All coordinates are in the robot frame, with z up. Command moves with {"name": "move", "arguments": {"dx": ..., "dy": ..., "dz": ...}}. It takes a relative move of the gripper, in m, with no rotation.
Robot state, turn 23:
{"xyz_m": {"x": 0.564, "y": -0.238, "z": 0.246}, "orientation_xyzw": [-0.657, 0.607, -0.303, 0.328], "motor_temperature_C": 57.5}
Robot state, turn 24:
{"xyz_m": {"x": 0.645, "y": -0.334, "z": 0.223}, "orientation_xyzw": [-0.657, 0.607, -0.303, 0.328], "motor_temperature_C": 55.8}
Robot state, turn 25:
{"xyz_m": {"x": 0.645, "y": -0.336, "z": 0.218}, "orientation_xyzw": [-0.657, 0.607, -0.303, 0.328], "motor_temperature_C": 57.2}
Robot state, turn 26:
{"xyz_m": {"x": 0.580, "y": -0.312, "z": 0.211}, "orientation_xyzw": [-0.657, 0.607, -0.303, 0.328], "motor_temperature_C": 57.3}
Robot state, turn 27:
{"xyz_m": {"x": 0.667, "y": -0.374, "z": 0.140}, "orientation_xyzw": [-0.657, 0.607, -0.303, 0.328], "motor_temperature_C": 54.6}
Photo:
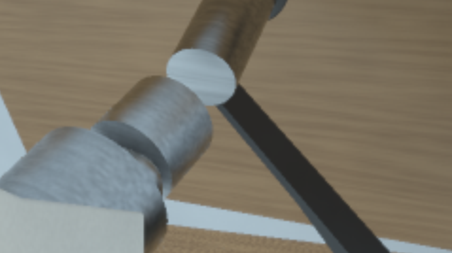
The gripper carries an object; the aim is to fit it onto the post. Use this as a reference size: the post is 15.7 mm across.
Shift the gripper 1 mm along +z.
{"name": "move", "arguments": {"dx": 0.000, "dy": 0.000, "dz": 0.001}}
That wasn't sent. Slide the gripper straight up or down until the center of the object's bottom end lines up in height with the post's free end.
{"name": "move", "arguments": {"dx": 0.000, "dy": 0.000, "dz": -0.015}}
